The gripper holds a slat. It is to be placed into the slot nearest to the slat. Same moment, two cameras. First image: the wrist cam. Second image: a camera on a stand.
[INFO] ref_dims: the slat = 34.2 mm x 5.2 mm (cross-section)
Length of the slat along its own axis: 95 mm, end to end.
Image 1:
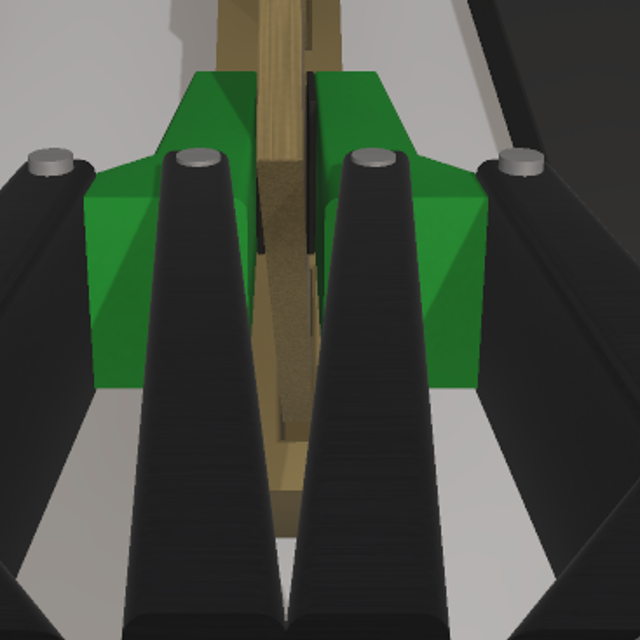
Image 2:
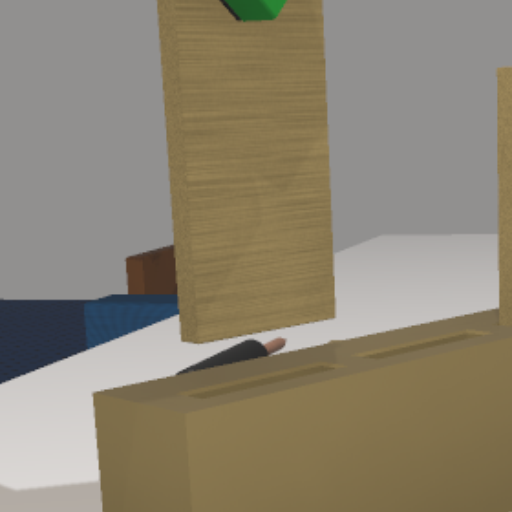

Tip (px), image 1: (296, 333)
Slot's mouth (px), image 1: (296, 349)
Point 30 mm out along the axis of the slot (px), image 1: (293, 287)
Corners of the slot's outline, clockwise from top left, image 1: (280, 267), (312, 267), (314, 438), (279, 438)
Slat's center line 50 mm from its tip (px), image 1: (289, 211)
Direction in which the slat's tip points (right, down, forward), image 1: [0.03, 0.50, 0.87]
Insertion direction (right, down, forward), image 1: [0.03, 0.50, 0.87]
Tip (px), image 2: (261, 329)
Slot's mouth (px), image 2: (265, 379)
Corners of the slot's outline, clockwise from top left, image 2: (181, 393), (321, 362), (343, 366), (203, 397)
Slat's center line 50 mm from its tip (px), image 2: (246, 56)
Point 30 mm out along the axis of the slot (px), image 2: (256, 221)
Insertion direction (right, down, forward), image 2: [0.04, 0.97, 0.25]
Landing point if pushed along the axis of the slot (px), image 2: (264, 379)
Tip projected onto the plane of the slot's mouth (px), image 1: (297, 352)

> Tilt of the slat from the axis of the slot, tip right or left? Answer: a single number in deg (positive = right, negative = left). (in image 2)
0
